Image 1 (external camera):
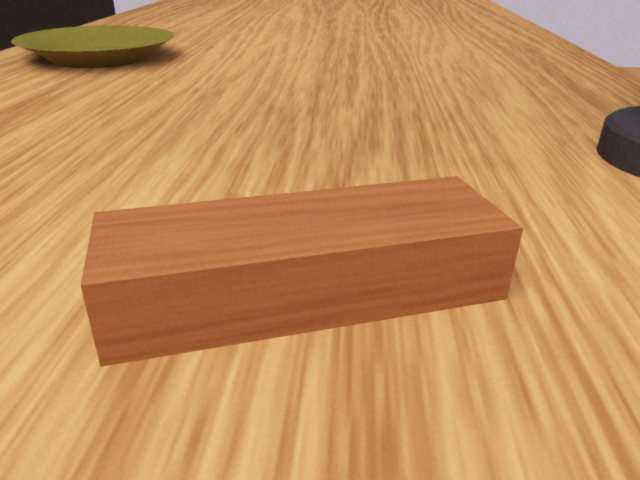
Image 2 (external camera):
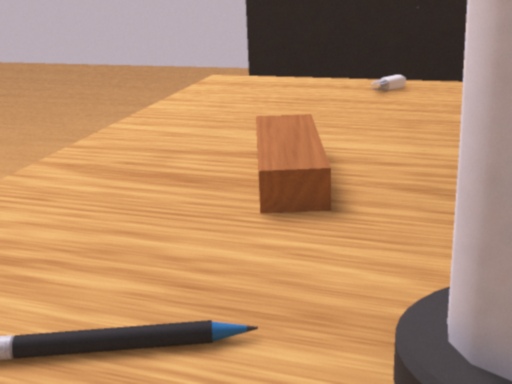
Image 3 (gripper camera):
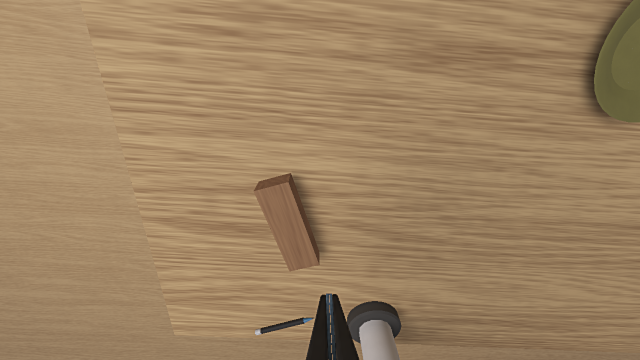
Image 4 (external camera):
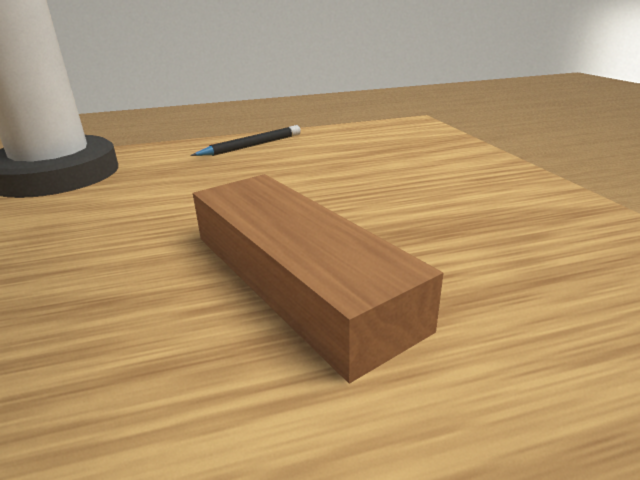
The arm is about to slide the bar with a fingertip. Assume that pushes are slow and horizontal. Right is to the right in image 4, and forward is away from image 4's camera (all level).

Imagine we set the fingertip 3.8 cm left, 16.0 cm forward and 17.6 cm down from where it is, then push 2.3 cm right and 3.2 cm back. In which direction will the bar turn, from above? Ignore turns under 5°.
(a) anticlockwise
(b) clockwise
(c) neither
c
